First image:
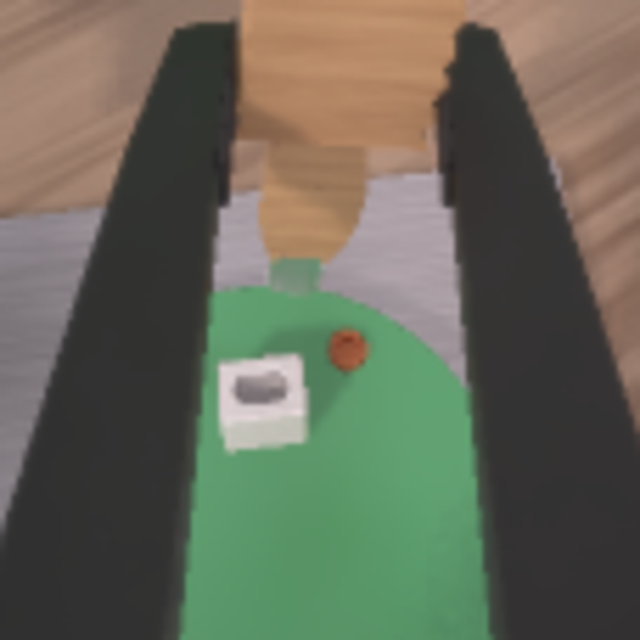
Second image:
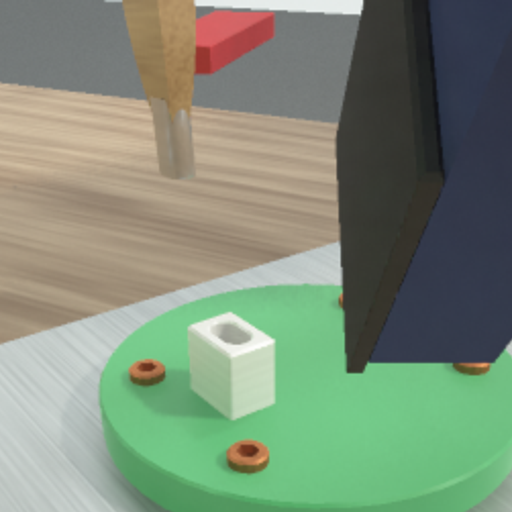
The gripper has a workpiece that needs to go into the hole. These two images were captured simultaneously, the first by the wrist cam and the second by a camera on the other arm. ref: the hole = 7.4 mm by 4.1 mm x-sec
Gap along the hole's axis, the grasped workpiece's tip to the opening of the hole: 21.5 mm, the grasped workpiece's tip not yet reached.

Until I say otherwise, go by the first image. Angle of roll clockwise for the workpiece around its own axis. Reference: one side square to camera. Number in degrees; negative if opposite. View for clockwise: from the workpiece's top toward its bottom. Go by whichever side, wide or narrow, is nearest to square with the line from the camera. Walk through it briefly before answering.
Across its bottom, its midline runs from (266, 279) to (319, 282)
Square to the camera, that would run from (267, 275) to (319, 286)
So it's rolled about 10° anticlockwise
Final answer: -10

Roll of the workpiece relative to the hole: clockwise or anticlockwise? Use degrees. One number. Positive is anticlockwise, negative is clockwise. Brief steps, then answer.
Across its bottom, its midline runs from (266, 279) to (319, 282)
Matched to the hole, that would run from (266, 282) to (319, 279)
So it's rolled about 7° clockwise
Final answer: -7

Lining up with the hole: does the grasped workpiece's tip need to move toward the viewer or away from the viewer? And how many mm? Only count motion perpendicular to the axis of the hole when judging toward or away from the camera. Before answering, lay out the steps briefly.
The first image: bottom at (293, 281), hole at (261, 387)
The second image: bottom at (178, 174), hole at (230, 332)
Let g be the gap along the axis, d the offset away from the first image's camera, and s the offset to the right in the first image
s ≈ 5.0 mm
In the first image it looks 11.5 mm out along the axis: 0.36 g + 0.93 d - 0.03 s = 11.5
In the second image it looks 20.0 mm out along the axis: 0.89 g - 0.25 d + 0.39 s = 20.0
Solving: g = 21.5 mm, d = 4.2 mm
Final answer: toward, 4.2 mm

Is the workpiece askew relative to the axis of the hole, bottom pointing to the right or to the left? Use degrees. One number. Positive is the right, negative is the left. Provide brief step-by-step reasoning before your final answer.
Bottom at (293, 281)
50 mm back along its center line: (340, 46)
If it were straight, that would be at (281, 50)
The difference has a component of 59.0 px to the right
At about 10.29 px/mm, that's 59.0 / 10.29 = 5.7 mm
Its top leans asin(5.7 / 50) = 7° that way, so its bottom points to the left
Final answer: -7

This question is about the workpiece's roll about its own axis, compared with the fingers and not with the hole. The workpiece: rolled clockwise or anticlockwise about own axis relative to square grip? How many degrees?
0 degrees
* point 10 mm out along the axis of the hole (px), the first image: (258, 356)
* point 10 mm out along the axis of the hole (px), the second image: (228, 265)
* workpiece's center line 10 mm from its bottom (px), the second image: (167, 88)
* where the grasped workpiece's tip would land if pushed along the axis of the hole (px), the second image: (187, 326)
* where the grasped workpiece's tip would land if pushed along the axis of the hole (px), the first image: (296, 352)

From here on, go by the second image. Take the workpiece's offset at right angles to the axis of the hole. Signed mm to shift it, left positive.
-6.1 mm

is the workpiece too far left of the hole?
yes
